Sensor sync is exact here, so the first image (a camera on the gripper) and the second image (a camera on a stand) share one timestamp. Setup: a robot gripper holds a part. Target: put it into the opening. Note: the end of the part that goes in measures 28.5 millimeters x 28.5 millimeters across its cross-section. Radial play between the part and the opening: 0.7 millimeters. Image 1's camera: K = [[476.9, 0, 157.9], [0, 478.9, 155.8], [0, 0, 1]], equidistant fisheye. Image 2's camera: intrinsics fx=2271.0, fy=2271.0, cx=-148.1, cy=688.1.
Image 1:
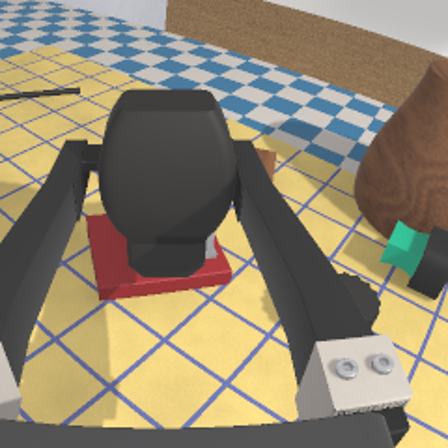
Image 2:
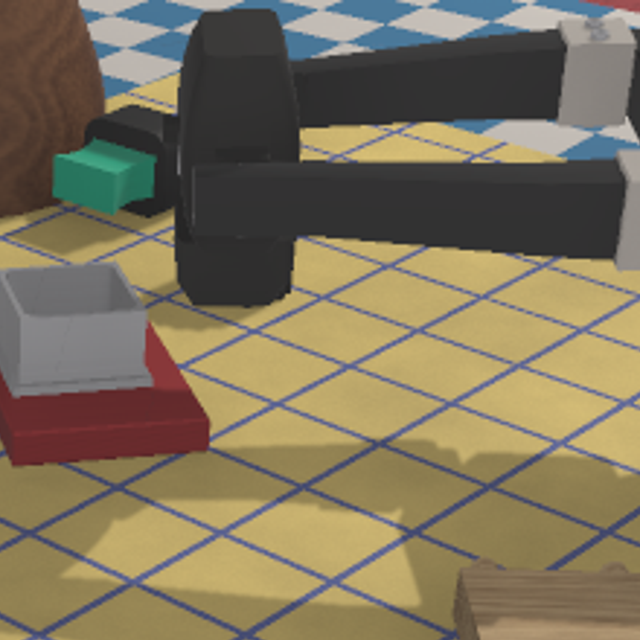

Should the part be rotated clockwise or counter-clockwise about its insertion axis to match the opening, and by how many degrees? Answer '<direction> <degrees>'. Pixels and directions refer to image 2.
counter-clockwise 13
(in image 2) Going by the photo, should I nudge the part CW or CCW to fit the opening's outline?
Nudge it 13° CCW.
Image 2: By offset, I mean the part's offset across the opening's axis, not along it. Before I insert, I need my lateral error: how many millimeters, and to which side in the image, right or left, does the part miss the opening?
41.2 mm, right
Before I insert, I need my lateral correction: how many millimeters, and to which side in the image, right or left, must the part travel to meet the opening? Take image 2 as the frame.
41.2 mm, left
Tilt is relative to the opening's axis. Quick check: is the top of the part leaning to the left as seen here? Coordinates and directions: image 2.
Yes.
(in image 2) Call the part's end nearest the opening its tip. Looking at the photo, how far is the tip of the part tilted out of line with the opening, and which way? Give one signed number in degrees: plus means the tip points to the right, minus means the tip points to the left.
2°
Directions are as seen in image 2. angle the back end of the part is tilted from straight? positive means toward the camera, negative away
+4°
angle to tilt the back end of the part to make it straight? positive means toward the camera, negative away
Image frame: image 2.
-4°
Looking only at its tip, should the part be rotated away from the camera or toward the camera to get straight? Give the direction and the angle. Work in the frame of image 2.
Toward the camera, 4°
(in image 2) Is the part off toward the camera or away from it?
toward
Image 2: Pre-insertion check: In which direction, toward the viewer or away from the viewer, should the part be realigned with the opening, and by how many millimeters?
Away from the viewer, 2.0 mm
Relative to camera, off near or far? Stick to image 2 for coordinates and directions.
Near
